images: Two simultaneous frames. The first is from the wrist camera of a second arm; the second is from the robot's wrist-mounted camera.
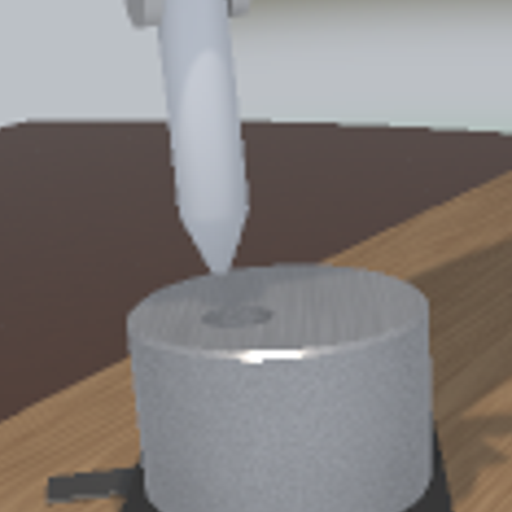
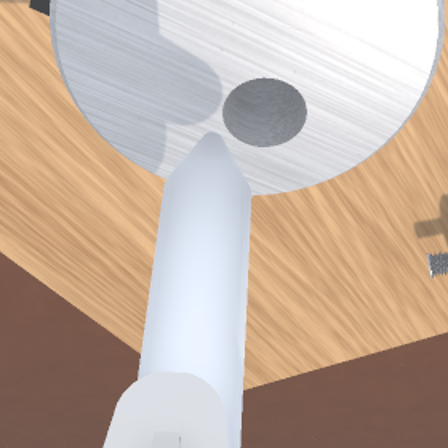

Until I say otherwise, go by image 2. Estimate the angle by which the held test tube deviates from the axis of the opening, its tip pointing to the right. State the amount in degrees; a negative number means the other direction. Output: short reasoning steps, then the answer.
Tip at (212, 140)
30 mm back along its center line: (199, 279)
If it were straight, that would be at (202, 278)
The difference has a component of 2.1 px to the left
At about 6.7 px/mm, that's 2.1 / 6.7 = 0.3 mm
Its back end leans asin(0.3 / 30) = 1° that way, so its tip points to the right
Answer: 1

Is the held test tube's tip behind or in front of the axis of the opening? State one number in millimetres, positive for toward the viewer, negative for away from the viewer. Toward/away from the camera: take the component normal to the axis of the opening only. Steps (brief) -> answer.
Image 2: tip at (212, 140), opening at (264, 114)
Image 1: tip at (220, 271), opening at (237, 316)
Let g be the gap along the axis, d the offset away from image 2's camera, and s the offset to the right in image 2
s ≈ -8.9 mm
In image 2 it looks 4.3 mm out along the axis: 0.63 g + 0.77 d + 0.04 s = 4.3
In image 1 it looks 9.7 mm out along the axis: 0.95 g - 0.1 d - 0.28 s = 9.7
Solving: g = 7.6 mm, d = -0.1 mm
Answer: 0.1

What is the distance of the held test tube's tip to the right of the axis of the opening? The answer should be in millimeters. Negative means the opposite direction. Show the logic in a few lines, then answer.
Tip at (212, 140), opening at (264, 114)
Gap along the axis ≈ 7.5 mm
Pushed straight in, it lands at (214, 111)
Its miss has a component of 50.1 px to the left
Scale that way ≈ 5.64 px/mm
Offset = 50.1 / 5.64 = 8.9 mm
Answer: -8.9
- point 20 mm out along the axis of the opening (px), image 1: (229, 221)
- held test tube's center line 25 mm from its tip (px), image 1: (207, 154)
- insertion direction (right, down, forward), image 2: [0.04, -0.84, 0.54]
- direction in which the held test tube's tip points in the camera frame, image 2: [0.05, -0.85, 0.53]
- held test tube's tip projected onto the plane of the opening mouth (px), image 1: (223, 305)

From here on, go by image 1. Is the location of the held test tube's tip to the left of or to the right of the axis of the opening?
left

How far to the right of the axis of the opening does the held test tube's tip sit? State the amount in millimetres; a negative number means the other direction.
-2.8
